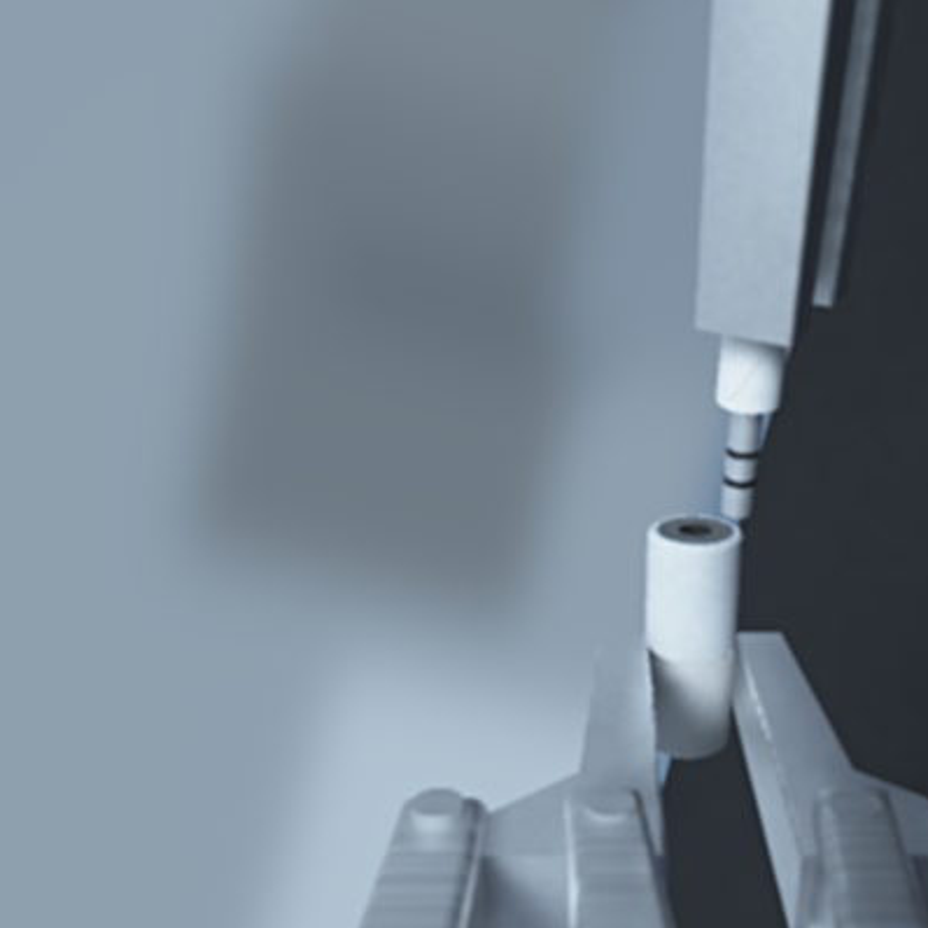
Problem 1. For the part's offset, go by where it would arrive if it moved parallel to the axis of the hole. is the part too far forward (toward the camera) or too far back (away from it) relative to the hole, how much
too far forward, 4.2 mm

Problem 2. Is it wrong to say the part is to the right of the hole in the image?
No

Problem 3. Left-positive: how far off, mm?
-4.7 mm

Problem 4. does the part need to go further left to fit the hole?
yes

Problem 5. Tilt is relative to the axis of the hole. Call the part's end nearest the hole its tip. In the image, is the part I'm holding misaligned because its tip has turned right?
No

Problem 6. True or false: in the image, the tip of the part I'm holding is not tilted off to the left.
False

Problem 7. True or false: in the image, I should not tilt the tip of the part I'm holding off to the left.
True

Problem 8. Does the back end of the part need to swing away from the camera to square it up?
Yes

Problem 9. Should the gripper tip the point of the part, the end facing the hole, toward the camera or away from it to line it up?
Toward the camera

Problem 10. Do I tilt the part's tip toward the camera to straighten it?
Yes.
